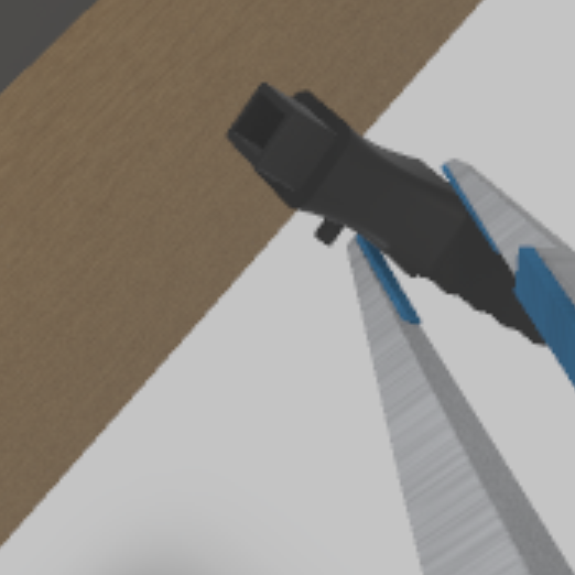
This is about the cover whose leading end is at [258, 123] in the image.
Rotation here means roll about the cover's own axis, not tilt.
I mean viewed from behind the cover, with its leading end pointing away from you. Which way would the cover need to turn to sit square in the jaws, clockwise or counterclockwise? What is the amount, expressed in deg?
counterclockwise, 18.3°
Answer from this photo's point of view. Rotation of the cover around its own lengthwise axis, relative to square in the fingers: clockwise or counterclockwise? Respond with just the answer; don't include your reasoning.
counterclockwise
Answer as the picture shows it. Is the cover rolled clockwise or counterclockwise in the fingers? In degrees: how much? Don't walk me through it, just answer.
counterclockwise, 18.3°
